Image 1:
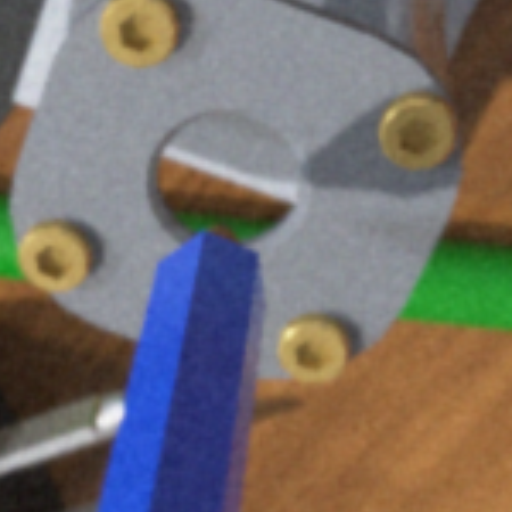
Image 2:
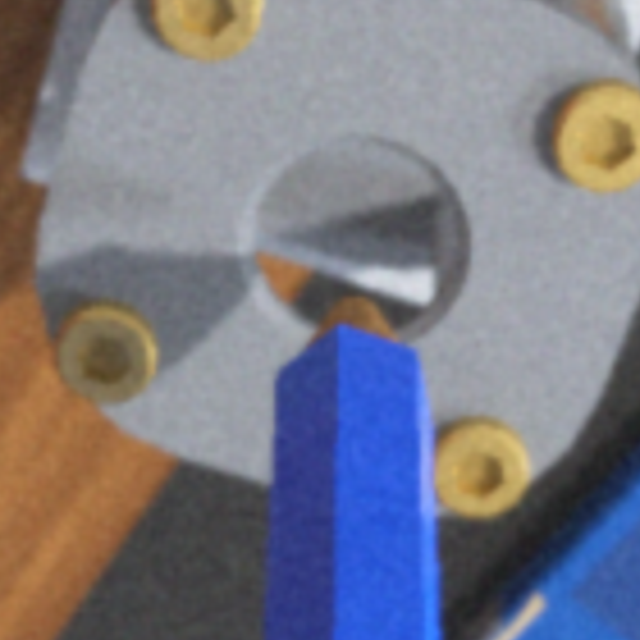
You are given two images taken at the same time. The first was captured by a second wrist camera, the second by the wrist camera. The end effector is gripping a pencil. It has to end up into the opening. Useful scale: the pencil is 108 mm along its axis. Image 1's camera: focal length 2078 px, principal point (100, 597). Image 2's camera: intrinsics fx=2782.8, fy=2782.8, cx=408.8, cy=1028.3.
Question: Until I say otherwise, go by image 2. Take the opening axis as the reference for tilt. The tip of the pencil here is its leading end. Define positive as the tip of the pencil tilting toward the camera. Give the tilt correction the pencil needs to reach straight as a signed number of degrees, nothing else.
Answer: -6
